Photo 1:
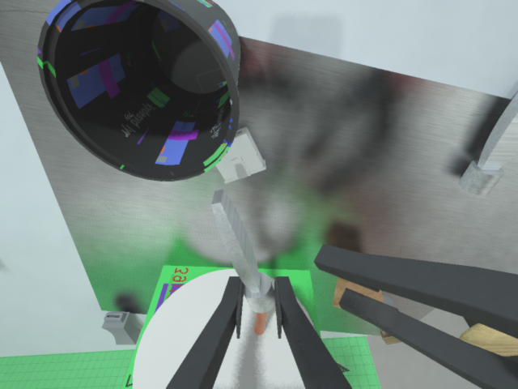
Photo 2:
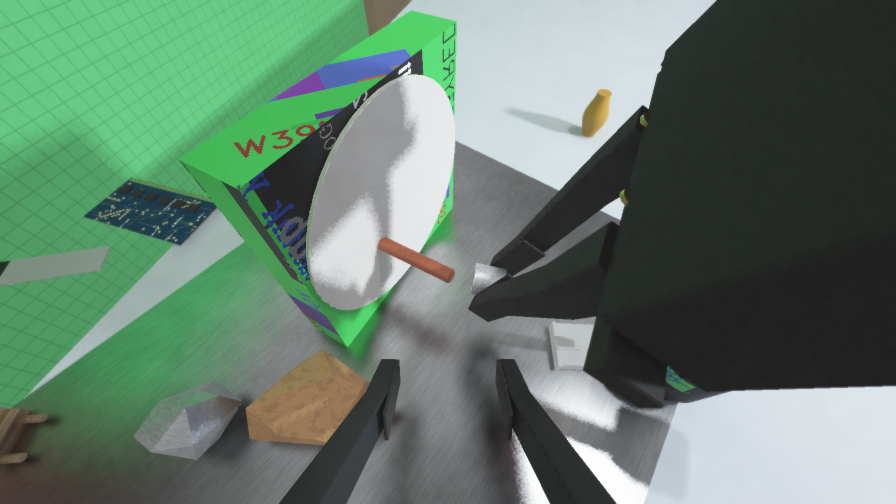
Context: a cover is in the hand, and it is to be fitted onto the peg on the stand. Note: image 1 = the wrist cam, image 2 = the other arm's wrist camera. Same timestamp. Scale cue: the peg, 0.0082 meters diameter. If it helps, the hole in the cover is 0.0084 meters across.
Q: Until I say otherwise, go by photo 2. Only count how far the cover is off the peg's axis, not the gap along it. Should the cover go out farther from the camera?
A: Yes

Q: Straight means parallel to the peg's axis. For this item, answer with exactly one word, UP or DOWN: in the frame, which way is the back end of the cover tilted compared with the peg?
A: UP

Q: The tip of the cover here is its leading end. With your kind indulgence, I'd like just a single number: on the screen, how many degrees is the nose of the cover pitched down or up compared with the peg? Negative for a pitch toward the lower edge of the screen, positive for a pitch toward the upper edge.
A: -13°

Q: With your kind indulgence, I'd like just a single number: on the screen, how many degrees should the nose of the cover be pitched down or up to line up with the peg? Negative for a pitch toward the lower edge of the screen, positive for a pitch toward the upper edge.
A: +13°

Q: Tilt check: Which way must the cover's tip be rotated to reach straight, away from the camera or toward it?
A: The tip must be rotated 13° away from the camera.

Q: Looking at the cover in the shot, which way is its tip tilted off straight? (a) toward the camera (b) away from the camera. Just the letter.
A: a

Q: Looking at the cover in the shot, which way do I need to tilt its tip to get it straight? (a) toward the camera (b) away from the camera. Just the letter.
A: b

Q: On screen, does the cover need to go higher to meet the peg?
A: No

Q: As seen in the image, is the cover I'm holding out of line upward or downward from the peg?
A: upward

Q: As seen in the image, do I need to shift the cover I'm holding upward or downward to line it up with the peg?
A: downward
